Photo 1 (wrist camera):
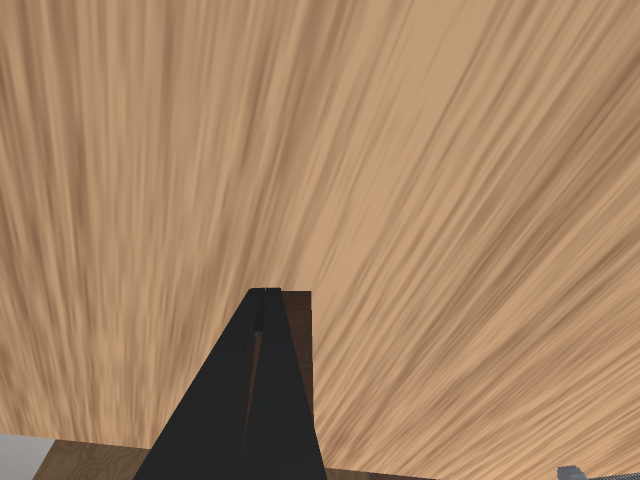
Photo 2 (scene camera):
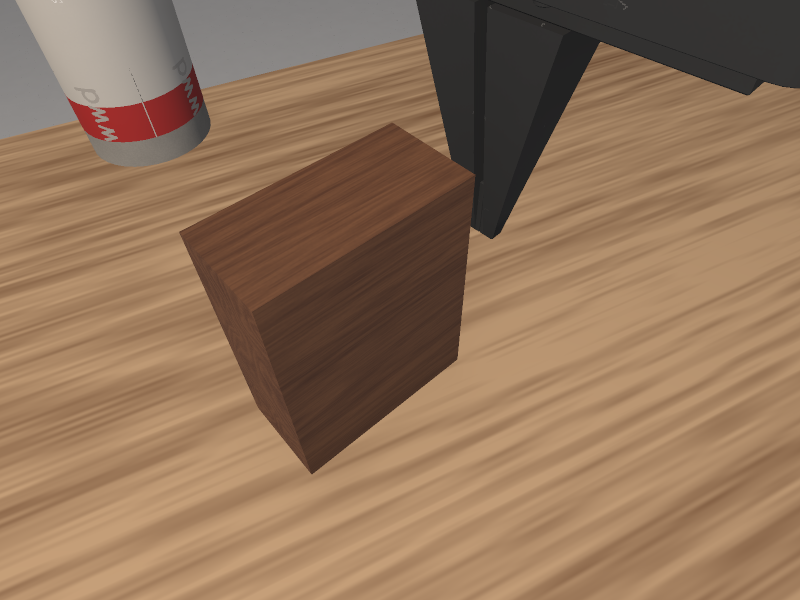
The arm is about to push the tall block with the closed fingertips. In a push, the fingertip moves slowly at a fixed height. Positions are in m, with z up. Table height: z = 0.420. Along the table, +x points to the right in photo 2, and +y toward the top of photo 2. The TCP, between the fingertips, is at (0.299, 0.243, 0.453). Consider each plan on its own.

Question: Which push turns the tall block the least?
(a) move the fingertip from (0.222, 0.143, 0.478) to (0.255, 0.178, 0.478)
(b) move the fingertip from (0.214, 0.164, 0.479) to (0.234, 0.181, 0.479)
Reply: (b)

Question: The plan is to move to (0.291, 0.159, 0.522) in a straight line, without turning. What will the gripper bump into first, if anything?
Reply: The tall block

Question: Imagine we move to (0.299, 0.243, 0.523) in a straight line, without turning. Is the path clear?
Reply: Yes.

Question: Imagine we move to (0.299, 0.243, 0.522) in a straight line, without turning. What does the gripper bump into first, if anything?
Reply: Nothing
